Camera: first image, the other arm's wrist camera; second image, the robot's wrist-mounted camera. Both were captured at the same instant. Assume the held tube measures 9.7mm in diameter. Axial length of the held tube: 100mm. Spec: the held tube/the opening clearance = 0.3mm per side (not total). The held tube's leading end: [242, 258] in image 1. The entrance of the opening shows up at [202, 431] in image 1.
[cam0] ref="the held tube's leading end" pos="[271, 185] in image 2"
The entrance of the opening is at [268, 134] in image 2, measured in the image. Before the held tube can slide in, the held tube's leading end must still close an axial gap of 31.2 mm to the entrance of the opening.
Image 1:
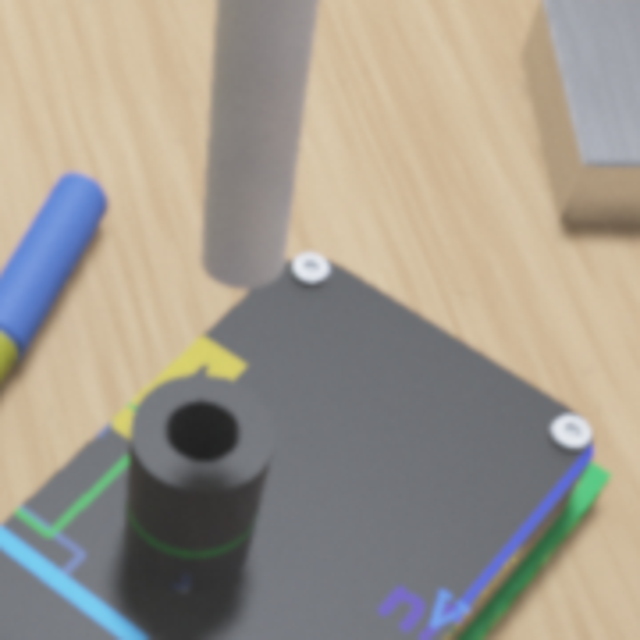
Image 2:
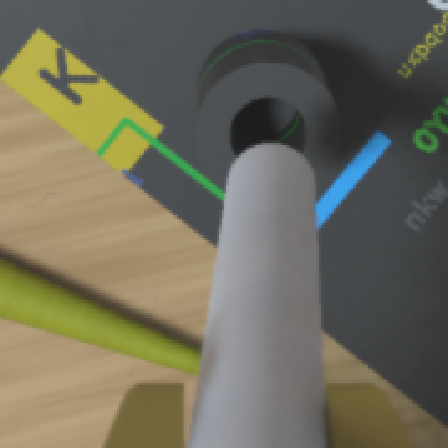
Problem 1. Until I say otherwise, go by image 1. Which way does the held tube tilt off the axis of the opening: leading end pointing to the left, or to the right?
Right

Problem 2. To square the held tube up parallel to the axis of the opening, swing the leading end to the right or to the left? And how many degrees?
3° left

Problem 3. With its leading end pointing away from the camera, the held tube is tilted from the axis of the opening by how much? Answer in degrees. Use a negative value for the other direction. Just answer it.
-3

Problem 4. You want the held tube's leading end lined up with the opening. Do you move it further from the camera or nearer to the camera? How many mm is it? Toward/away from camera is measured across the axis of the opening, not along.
1.3 mm nearer

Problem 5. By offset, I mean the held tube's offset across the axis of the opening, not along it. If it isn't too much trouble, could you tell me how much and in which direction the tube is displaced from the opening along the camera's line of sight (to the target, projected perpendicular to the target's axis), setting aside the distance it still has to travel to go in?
1.3 mm away from the camera
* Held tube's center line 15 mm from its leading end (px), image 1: [252, 149]
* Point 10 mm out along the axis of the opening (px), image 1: [209, 383]
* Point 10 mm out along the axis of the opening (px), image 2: [271, 153]
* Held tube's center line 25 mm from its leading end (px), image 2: [266, 268]
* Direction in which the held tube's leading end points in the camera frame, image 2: [0.06, -0.19, 0.98]
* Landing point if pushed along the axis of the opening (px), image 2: [260, 121]
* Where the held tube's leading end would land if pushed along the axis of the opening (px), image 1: [215, 425]
